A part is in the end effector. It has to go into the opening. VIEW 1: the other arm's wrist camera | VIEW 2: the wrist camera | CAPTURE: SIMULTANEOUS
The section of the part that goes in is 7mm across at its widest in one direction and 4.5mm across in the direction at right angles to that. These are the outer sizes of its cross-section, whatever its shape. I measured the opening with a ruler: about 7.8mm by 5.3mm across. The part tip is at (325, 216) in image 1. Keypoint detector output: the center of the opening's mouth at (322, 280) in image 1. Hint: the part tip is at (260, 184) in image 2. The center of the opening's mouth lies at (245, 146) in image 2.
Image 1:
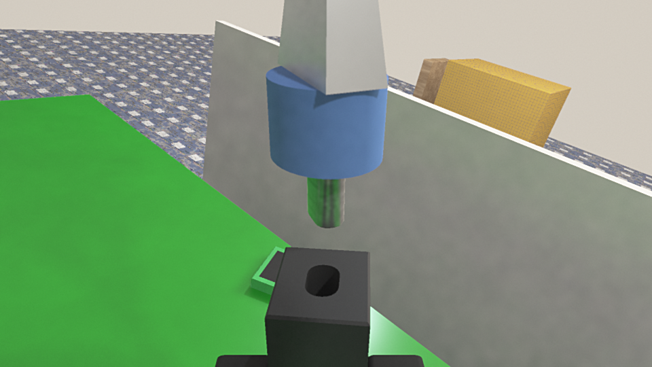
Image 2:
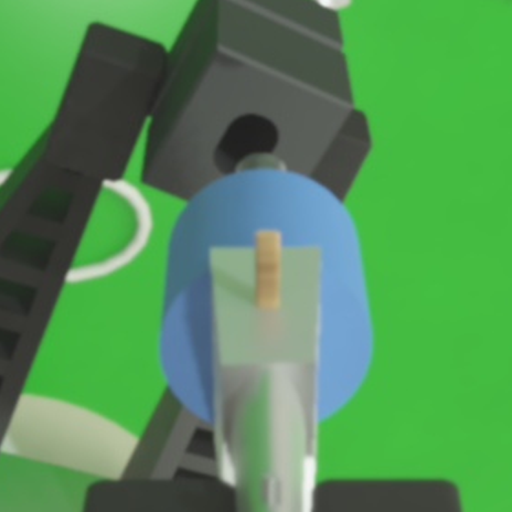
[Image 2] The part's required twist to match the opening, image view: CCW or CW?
CW
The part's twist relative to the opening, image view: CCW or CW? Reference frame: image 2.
CCW
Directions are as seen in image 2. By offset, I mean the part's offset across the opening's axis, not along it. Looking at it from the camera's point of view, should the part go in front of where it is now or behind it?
behind
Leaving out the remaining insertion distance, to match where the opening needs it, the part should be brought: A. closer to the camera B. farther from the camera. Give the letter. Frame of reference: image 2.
B
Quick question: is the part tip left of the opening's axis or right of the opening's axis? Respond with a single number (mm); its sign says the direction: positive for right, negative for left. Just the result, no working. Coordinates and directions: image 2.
1.3
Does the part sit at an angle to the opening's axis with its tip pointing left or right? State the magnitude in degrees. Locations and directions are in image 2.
0°
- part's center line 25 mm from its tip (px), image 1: (326, 46)
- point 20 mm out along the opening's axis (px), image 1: (323, 164)
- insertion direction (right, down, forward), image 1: [0.00, 0.89, 0.45]
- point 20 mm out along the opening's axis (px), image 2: (247, 274)
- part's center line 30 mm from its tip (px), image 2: (268, 435)
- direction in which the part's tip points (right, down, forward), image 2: [-0.06, -0.46, 0.89]
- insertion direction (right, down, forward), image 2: [-0.06, -0.46, 0.89]
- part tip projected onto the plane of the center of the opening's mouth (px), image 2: (259, 126)
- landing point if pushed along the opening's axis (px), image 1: (325, 269)
